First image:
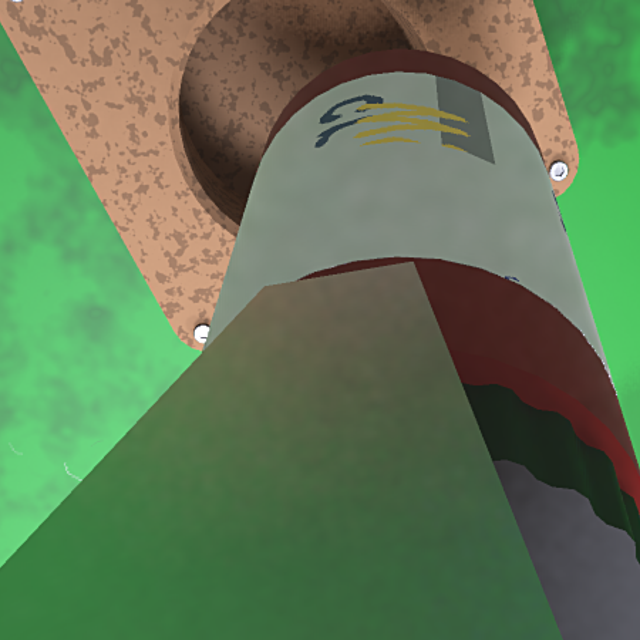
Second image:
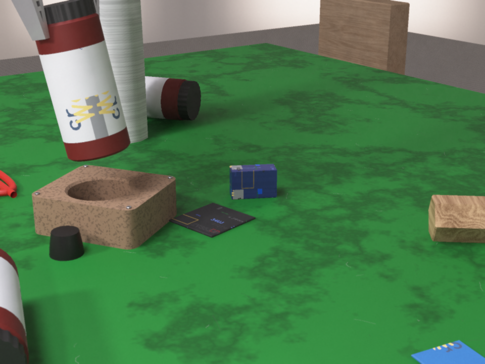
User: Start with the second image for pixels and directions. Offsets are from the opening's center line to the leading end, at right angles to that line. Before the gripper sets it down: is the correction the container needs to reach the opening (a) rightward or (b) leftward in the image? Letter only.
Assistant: b
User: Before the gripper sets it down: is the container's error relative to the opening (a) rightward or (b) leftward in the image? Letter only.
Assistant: a
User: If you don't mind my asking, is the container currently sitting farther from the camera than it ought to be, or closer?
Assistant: closer
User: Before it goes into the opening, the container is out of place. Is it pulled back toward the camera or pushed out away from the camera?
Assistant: Pulled back
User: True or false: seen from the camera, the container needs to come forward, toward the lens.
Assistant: False
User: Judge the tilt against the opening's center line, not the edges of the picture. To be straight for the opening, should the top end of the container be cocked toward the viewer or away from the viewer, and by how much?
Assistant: Toward the viewer, 4.2°
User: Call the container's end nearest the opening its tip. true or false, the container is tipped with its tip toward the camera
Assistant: true
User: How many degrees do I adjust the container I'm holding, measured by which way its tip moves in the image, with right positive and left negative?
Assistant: -10.7°
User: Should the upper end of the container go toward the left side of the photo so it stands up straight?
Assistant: No
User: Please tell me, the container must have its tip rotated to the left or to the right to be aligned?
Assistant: To the left.
